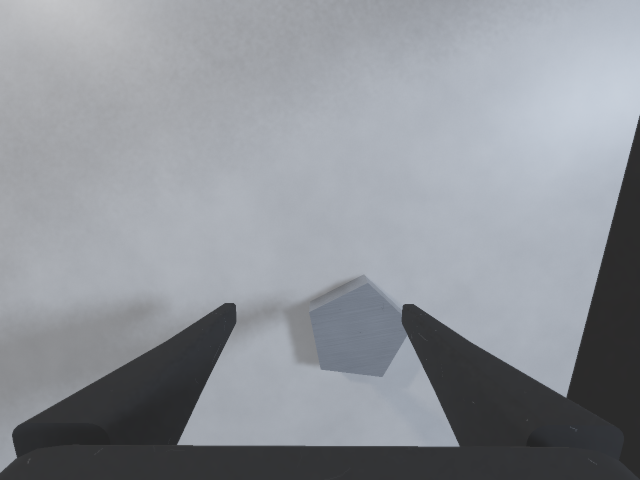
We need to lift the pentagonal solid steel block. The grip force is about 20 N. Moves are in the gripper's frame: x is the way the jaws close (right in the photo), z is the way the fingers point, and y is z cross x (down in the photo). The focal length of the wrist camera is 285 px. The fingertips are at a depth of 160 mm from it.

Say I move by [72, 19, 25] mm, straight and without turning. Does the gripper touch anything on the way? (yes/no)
no
